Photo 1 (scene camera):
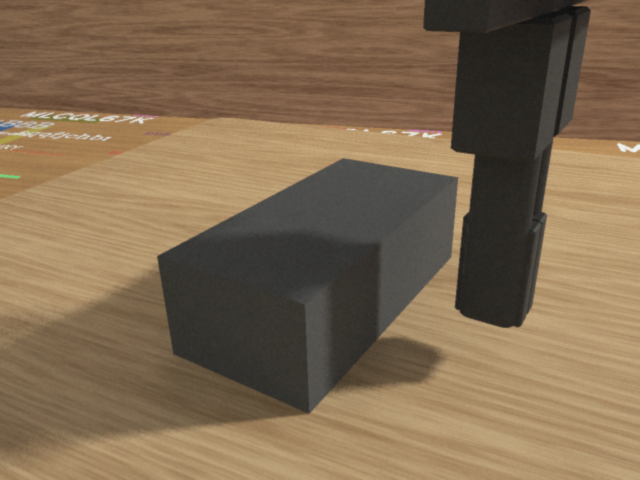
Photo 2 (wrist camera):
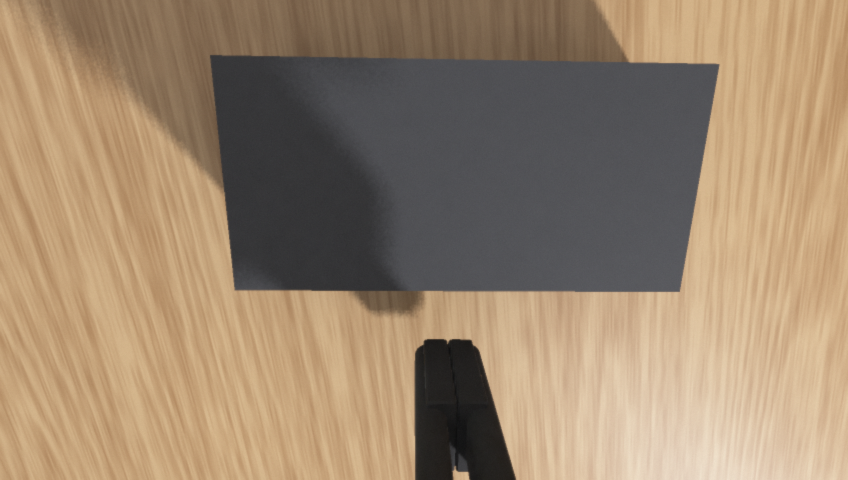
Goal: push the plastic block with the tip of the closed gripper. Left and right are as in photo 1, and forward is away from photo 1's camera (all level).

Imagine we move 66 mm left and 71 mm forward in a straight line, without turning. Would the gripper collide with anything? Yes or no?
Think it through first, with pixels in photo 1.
Path of the gripper's tip: (493, 307) to (279, 215)
Height above the table: 15 mm to 15 mm
After 22 mm, a finger hits the plastic block at (395, 279).
Answer: Yes
